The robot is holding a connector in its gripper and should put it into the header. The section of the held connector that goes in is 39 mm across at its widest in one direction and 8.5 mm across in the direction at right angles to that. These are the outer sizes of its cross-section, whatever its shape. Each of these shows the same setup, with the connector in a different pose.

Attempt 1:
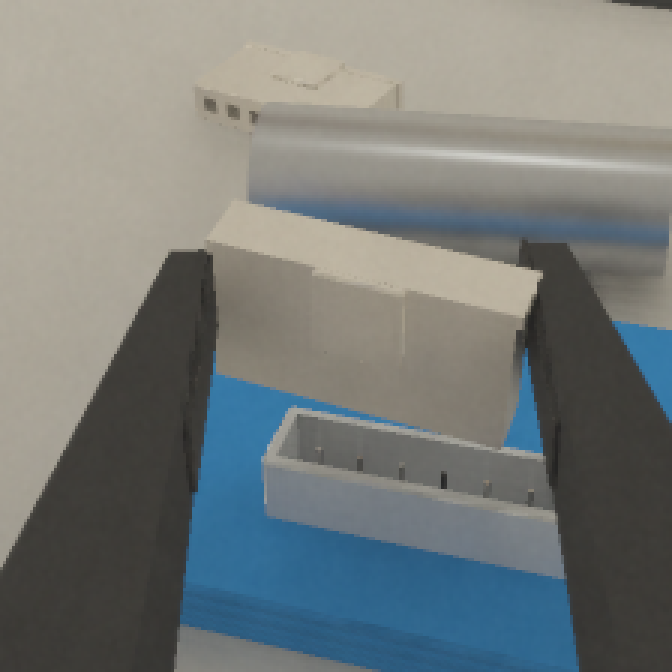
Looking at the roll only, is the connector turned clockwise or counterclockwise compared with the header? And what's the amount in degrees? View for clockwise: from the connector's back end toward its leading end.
clockwise, 2.1 degrees
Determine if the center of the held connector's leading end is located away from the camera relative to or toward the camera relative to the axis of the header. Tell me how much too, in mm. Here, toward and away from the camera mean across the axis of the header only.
toward, 0.7 mm
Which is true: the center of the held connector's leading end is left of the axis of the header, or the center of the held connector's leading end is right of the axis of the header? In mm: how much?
left, 7.6 mm
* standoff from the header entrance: 13.0 mm

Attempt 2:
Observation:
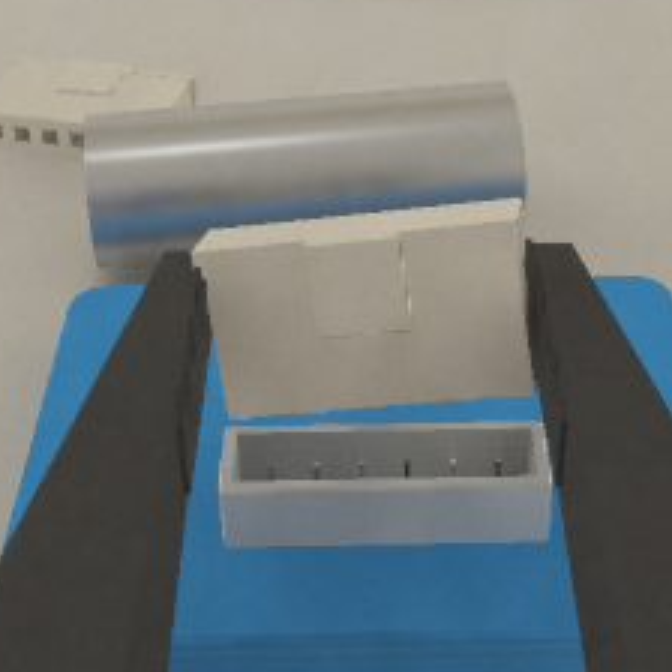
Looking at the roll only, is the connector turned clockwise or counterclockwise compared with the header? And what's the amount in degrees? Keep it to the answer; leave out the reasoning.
clockwise, 7.5 degrees
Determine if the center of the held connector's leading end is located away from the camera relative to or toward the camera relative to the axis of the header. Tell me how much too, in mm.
away, 0.2 mm
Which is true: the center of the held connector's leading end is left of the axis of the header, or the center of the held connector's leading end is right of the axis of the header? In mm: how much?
0.0 mm
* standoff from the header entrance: 10.2 mm

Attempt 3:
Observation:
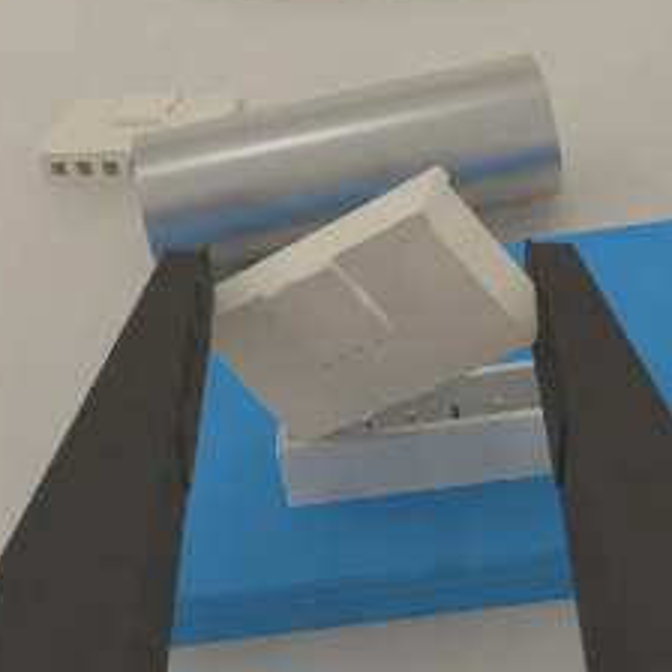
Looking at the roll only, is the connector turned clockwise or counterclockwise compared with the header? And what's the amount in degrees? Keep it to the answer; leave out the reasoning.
clockwise, 17.4 degrees
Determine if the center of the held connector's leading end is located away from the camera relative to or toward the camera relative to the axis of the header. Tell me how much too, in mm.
toward, 7.3 mm
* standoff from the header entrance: 10.2 mm

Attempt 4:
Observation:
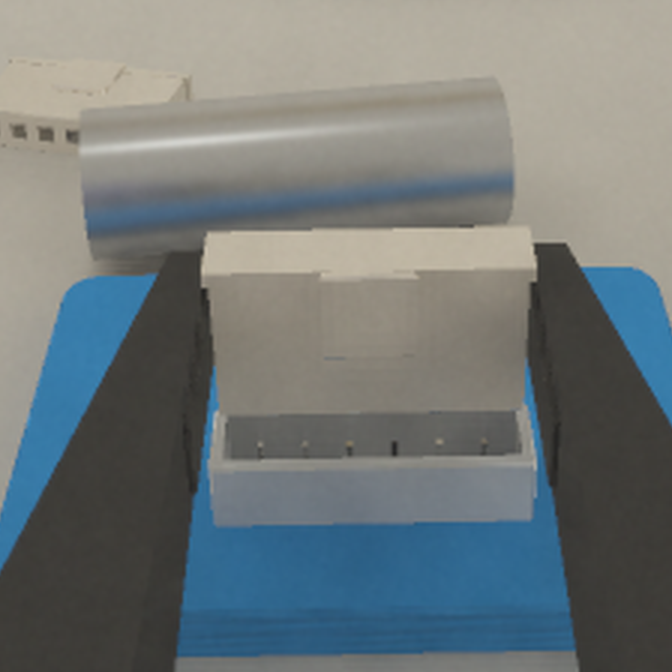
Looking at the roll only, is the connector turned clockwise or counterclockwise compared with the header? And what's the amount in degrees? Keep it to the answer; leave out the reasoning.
0.0 degrees
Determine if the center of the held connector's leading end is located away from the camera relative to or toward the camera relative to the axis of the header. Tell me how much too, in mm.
0.0 mm
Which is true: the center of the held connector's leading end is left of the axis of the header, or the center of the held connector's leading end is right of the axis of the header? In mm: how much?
0.0 mm
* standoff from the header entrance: 7.2 mm

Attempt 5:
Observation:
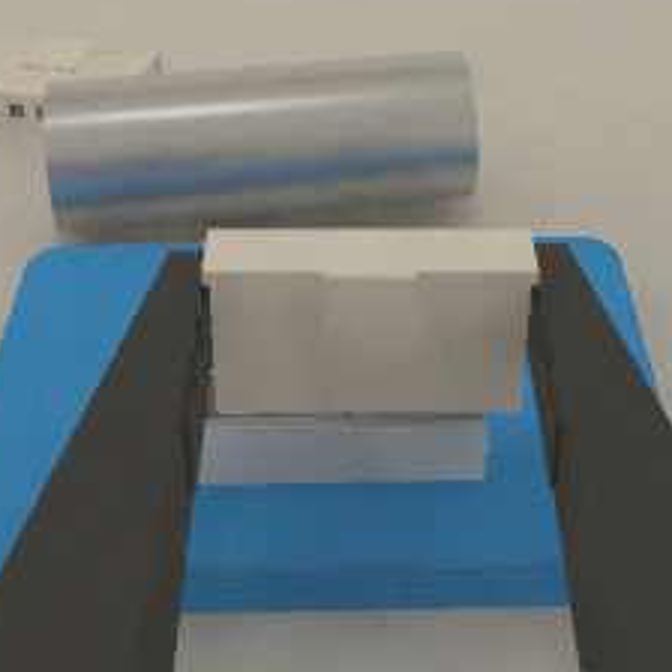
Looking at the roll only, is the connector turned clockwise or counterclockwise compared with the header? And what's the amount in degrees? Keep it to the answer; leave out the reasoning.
0.0 degrees
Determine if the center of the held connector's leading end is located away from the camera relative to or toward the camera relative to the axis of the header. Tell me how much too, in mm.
toward, 3.5 mm
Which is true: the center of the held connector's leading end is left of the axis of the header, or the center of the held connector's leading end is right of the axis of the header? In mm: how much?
right, 5.8 mm
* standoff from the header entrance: 2.9 mm

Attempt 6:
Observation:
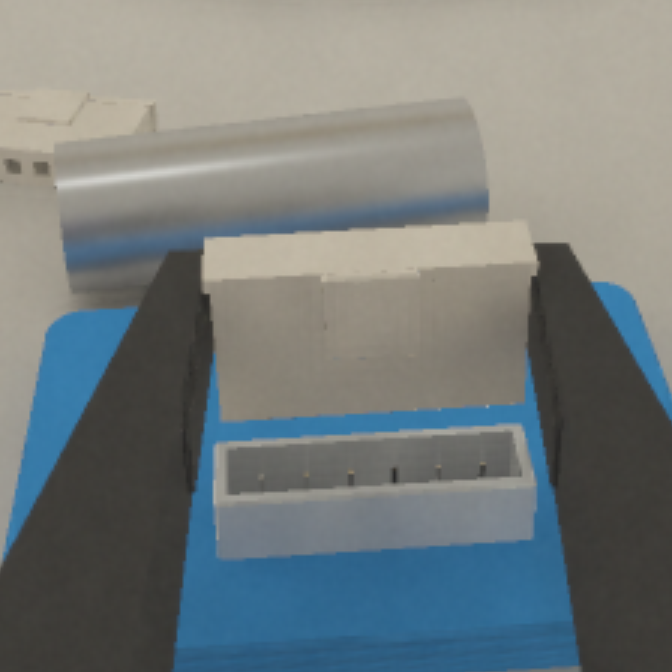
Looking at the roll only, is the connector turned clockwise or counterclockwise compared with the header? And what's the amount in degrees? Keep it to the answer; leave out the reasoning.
0.0 degrees
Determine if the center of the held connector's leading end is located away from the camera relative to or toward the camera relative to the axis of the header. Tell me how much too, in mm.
0.0 mm
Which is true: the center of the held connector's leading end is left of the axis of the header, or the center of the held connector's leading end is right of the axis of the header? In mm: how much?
0.0 mm
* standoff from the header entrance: 12.2 mm

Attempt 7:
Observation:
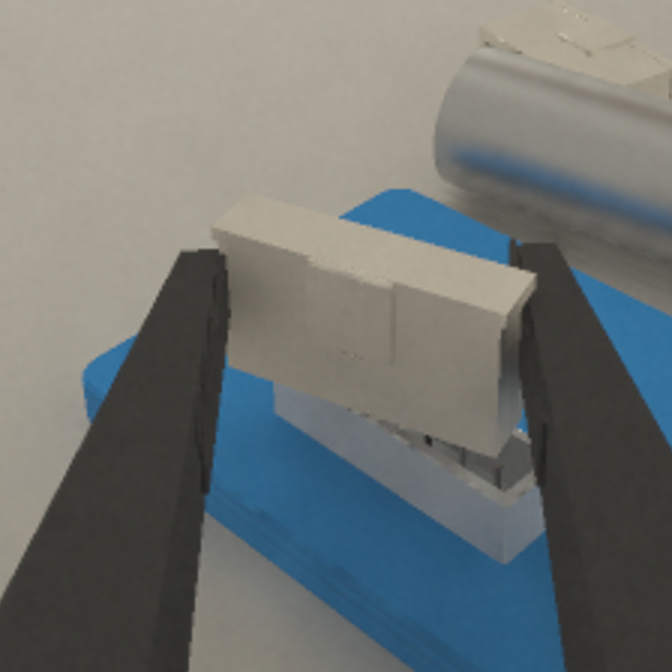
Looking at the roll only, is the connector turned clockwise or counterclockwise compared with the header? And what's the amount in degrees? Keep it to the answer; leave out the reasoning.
counterclockwise, 15.9 degrees
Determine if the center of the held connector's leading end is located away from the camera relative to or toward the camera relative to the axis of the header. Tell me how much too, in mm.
toward, 2.6 mm
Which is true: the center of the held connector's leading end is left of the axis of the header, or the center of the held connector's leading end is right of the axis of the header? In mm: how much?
left, 5.3 mm
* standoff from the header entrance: 4.1 mm

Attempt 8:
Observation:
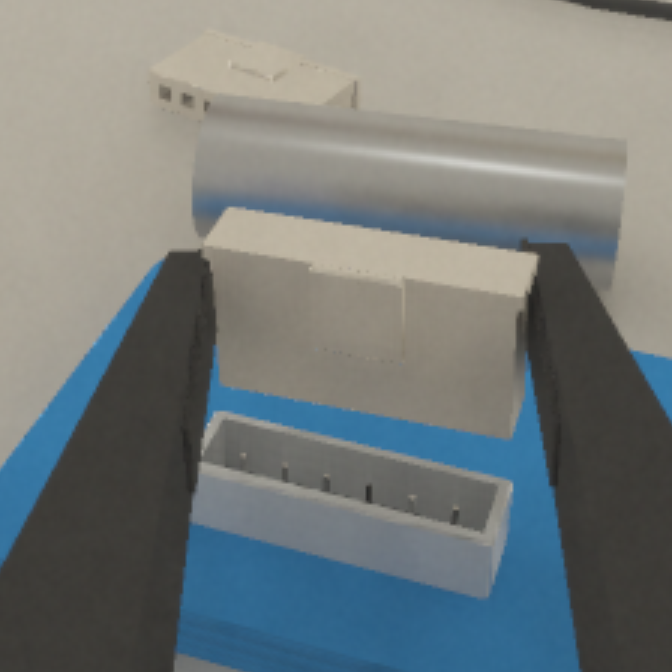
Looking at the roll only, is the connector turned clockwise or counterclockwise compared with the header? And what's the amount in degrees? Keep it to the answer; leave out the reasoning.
counterclockwise, 0.7 degrees
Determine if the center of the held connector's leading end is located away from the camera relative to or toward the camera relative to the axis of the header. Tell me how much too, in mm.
away, 2.4 mm
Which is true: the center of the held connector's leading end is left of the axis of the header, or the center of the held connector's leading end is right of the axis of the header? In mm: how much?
right, 2.7 mm
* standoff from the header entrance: 12.1 mm
